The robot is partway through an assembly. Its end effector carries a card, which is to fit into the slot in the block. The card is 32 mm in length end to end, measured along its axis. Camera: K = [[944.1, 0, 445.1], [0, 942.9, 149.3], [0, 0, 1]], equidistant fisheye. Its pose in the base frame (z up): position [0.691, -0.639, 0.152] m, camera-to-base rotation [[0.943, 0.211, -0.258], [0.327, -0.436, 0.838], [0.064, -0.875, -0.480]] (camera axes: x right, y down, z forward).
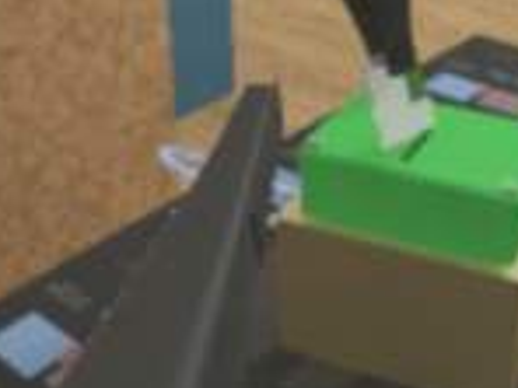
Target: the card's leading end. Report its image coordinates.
(409, 137)
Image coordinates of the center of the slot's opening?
(416, 145)
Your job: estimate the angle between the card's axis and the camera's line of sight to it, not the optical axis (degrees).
70 degrees
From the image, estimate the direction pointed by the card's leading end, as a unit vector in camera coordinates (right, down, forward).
[0.22, 0.90, 0.36]
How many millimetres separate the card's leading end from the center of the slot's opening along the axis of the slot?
2.6 mm
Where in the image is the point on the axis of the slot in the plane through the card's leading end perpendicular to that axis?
(417, 139)
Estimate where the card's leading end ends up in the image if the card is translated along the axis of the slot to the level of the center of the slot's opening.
(409, 143)
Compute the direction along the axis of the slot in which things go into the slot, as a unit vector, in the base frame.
[0.00, 0.00, -1.00]
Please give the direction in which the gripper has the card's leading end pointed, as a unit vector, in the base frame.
[0.31, -0.02, -0.95]
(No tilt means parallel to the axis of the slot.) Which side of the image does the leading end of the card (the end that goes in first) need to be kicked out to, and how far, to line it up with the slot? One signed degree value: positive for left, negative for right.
16°
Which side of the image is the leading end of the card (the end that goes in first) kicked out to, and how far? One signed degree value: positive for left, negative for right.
-16°
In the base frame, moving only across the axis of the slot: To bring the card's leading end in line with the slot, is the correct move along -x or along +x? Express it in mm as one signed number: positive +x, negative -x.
3.0
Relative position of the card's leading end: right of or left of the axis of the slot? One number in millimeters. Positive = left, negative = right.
2.7
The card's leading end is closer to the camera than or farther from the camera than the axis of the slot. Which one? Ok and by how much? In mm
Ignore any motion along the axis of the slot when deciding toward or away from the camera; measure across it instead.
Unclear from this view: probably between 4.0 mm closer and 7.0 mm farther. A closer look or another angle would help.
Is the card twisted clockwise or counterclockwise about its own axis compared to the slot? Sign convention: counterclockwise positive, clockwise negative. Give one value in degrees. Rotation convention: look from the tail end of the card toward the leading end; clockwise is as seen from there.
-25
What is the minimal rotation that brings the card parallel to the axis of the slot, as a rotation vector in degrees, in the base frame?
[1, 18, 0]
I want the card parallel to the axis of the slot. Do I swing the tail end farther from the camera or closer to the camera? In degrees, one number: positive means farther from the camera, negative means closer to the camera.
-7
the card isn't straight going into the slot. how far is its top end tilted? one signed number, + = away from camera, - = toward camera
+7°
